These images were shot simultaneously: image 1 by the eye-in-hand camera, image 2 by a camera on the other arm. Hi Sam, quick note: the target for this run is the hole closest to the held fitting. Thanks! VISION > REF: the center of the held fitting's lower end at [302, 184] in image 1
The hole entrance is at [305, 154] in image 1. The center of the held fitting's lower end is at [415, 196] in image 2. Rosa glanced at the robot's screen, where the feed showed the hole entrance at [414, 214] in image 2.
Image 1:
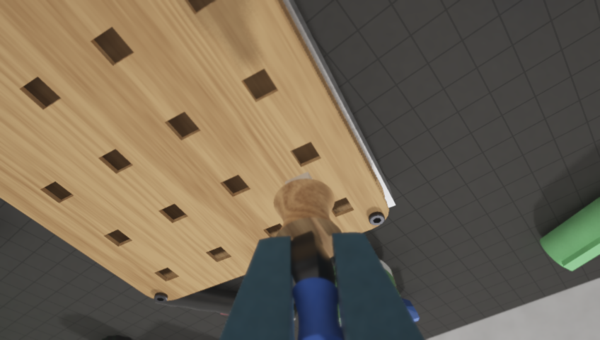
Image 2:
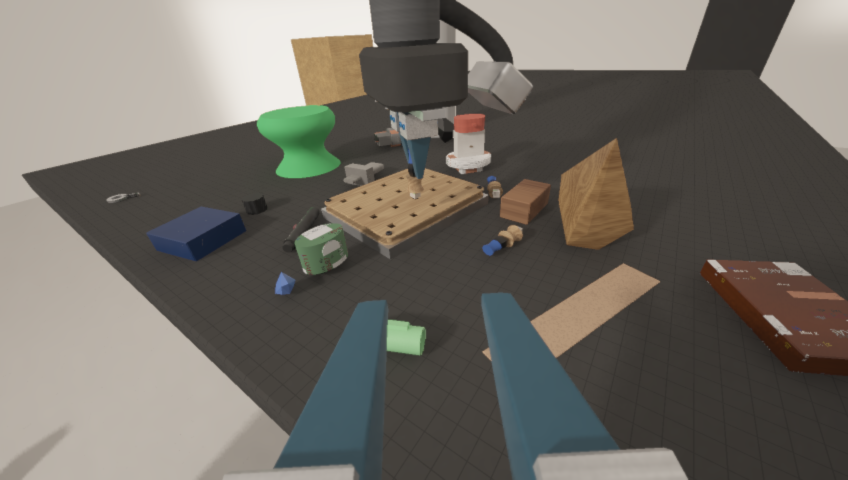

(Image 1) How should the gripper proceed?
Tilt the held fitting's tail end 2.9 degrees left, pivoting on its tip. Twist it 2.1 degrees counterclockwise, as seen from its tail end. Move the held fitting 1 mm right and 3 mm to the far side. Then push it straight in.
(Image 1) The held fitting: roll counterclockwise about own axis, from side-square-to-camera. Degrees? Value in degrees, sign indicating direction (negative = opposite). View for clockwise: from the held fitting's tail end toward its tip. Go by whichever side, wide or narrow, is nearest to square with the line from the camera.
20.6
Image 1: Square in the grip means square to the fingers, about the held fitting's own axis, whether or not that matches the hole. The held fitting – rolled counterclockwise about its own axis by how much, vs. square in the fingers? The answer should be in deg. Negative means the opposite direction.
22.5
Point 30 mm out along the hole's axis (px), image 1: [310, 232]
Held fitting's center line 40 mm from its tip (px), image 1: [321, 336]
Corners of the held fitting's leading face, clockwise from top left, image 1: [285, 180], [307, 170], [318, 187], [296, 197]
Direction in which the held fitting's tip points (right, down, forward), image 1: [-0.08, -0.61, 0.79]
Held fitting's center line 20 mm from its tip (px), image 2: [414, 175]
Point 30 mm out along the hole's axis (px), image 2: [411, 183]
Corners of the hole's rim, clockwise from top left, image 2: [408, 214], [414, 212], [419, 214], [413, 217]
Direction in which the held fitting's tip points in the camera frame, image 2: [0.02, 0.82, 0.57]
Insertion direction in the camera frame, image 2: [0.05, 0.84, 0.54]
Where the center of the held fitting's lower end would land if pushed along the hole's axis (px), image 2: [416, 213]
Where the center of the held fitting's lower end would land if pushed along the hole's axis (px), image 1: [300, 146]
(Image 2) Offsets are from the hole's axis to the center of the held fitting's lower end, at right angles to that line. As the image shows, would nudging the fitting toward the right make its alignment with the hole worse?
Yes
